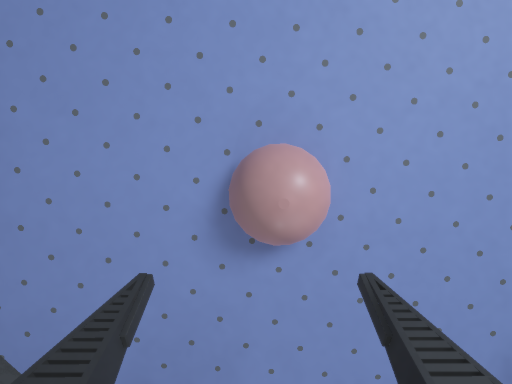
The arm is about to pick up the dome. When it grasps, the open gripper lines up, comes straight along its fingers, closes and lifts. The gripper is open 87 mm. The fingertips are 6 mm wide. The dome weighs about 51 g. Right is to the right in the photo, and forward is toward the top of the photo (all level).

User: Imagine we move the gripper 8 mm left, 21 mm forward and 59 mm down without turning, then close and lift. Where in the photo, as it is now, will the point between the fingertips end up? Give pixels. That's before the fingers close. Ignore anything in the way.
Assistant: (243, 204)

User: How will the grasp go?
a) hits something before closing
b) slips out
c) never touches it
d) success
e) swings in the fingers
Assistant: a

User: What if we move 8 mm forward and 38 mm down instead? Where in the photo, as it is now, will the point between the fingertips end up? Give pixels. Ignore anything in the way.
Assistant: (255, 234)
